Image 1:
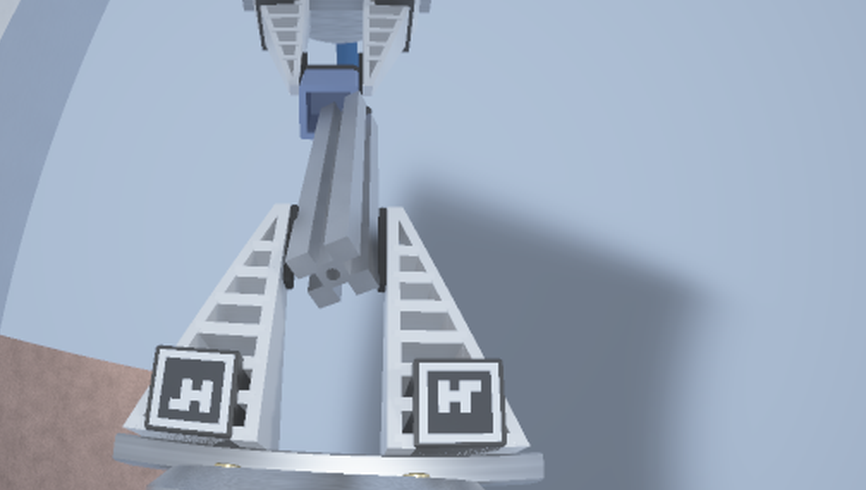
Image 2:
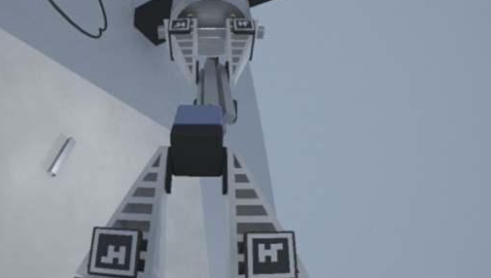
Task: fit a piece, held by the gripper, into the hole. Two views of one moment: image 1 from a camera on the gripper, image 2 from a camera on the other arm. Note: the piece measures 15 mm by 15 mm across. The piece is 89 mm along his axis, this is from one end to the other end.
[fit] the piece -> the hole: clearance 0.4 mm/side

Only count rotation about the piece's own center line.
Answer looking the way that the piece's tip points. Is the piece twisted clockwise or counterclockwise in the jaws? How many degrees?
27.9° counterclockwise

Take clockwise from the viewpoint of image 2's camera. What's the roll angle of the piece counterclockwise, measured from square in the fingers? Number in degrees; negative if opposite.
-27.9

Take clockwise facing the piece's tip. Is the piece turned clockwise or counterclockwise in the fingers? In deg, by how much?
27.9° clockwise

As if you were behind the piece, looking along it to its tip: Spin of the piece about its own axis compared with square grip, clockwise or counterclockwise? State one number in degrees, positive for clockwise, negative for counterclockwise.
-27.9

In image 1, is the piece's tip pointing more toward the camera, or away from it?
Away
